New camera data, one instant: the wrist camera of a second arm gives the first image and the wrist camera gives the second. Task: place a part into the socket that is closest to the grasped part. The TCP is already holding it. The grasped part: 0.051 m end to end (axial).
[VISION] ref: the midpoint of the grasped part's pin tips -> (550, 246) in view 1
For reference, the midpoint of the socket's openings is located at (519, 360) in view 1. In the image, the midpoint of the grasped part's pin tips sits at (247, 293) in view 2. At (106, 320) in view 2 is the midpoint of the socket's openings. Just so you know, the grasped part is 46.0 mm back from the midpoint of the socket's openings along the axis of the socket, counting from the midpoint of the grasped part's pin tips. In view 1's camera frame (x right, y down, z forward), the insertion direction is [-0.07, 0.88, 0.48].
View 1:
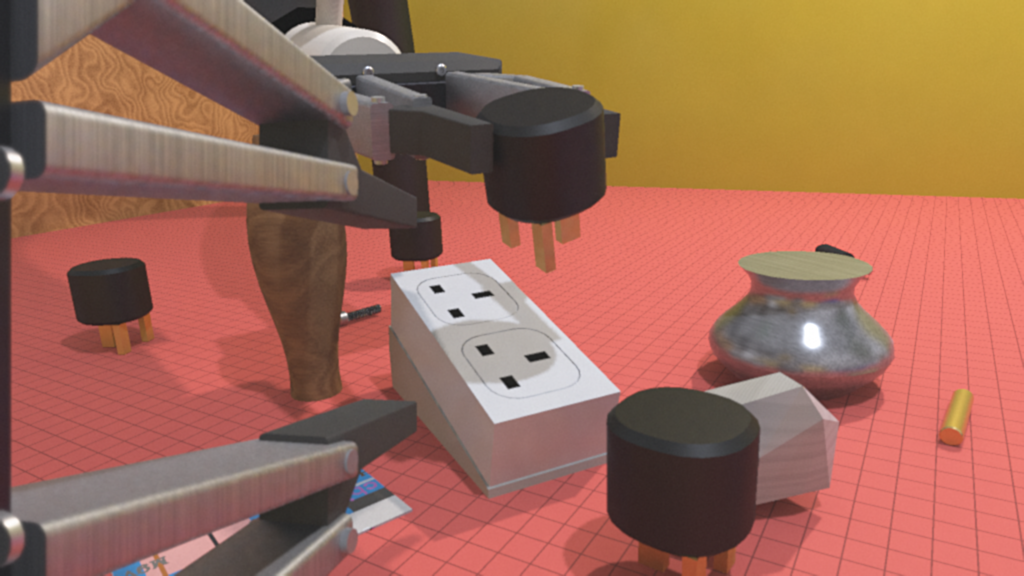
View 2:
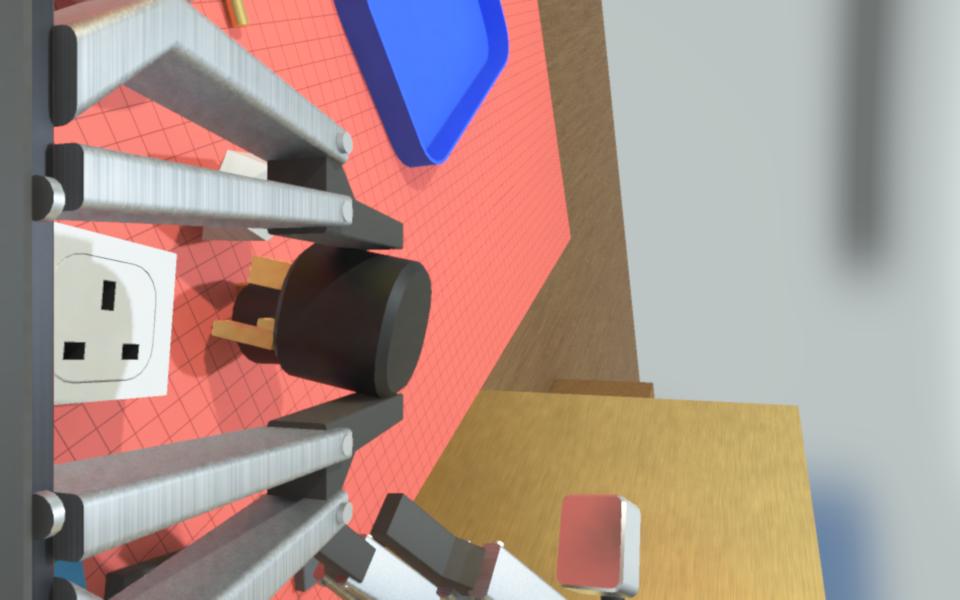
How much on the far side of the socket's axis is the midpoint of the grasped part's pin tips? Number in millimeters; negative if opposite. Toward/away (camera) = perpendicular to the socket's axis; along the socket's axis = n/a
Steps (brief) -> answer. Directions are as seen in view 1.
View 1: tip at (550, 246), socket at (519, 360)
View 2: tip at (247, 293), socket at (106, 320)
Let g be the gap along the axis, d the offset away from view 1's camera, and s the offset to the right in view 1
s ≈ 7.1 mm
In view 1 it looks 40.5 mm out along the axis: 0.83 g + 0.56 d - 0.01 s = 40.5
In view 2 it looks 34.9 mm out along the axis: 0.76 g - 0.55 d + 0.36 s = 34.9
Solving: g = 45.8 mm, d = 4.5 mm
Answer: +4.5
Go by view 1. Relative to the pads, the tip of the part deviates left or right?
right
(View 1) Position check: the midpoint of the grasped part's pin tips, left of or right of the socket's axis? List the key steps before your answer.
Tip at (550, 246), socket at (519, 360)
Gap along the axis ≈ 46.0 mm
Pushed straight in, it lands at (539, 355)
Its miss has a component of 18.7 px right
Scale that way ≈ 2.64 px/mm
Offset = 18.7 / 2.64 = 7.1 mm
Answer: right
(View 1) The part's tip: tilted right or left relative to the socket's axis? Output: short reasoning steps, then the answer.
Tip at (550, 246)
50 mm back along its center line: (538, 107)
If it were straight, that would be at (566, 103)
The difference has a component of 27.7 px left
At about 3.19 px/mm, that's 27.7 / 3.19 = 8.7 mm
Its rear end leans asin(8.7 / 50) = 10° that way, so its tip points right
Answer: right
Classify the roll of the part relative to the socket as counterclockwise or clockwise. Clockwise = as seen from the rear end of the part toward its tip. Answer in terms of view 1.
counterclockwise
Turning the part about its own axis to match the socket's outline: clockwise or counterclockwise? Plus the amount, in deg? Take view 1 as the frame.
clockwise, 5°
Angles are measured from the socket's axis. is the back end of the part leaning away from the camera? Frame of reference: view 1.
no
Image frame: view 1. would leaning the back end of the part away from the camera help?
yes
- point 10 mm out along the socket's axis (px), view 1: (521, 338)
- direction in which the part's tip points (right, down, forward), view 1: [0.11, 0.83, 0.54]
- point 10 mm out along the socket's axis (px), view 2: (136, 320)
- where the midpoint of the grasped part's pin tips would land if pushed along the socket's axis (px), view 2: (108, 292)
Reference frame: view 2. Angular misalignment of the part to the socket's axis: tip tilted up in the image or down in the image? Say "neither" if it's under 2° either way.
up
